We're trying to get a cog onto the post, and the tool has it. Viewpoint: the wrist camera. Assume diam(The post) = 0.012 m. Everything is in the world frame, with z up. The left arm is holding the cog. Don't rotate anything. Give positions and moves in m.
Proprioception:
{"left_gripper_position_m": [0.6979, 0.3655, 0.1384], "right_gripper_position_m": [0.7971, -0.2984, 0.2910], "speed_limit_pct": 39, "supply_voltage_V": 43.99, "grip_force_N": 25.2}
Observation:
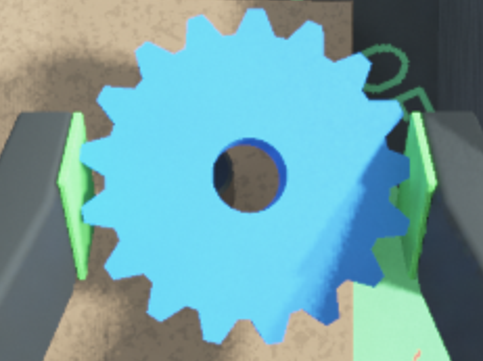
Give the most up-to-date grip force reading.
25.2 N
